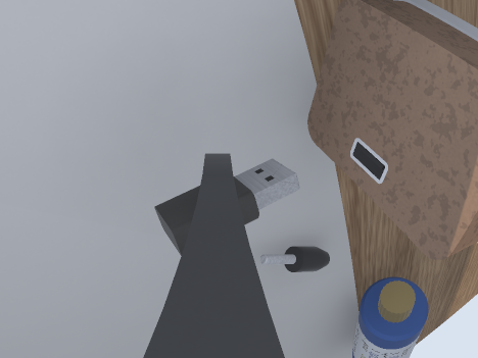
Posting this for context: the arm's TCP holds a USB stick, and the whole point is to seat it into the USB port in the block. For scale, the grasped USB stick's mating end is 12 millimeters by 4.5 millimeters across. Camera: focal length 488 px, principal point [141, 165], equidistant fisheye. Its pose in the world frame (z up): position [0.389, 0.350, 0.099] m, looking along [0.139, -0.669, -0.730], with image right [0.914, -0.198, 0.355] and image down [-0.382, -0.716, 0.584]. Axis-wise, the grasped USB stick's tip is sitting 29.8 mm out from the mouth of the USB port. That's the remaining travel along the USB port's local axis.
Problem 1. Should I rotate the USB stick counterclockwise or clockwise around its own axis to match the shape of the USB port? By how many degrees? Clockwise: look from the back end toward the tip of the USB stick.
clockwise, 20 degrees
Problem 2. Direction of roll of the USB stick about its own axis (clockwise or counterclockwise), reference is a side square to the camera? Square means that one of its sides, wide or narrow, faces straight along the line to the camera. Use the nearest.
clockwise
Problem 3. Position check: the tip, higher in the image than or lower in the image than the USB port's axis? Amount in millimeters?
higher, 1.4 mm
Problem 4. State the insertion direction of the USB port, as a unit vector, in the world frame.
[0.96, -0.29, 0.00]
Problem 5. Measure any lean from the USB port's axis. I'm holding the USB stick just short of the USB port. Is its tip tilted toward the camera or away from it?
Toward the camera.
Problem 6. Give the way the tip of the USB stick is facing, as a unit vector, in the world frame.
[1.00, 0.05, 0.01]
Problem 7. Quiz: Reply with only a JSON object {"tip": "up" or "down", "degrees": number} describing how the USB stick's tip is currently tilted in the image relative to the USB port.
{"tip": "up", "degrees": 13}
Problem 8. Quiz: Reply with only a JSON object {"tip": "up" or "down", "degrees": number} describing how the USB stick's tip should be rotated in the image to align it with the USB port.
{"tip": "down", "degrees": 13}
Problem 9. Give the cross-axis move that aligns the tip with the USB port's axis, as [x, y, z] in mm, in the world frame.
[-0.4, -1.5, 0.4]
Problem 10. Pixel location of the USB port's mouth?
[368, 160]
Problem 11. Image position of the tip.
[286, 173]
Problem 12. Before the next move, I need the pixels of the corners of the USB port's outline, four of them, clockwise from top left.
[357, 141], [385, 166], [379, 180], [352, 154]
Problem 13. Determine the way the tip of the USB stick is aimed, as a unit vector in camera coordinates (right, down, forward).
[0.91, -0.41, 0.10]
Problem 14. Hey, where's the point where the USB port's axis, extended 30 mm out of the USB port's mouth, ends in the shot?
[285, 179]
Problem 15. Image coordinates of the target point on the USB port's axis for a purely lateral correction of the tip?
[285, 179]
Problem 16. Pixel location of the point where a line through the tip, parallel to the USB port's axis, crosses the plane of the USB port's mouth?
[369, 155]
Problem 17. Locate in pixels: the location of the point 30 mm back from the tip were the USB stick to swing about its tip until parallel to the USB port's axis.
[174, 195]
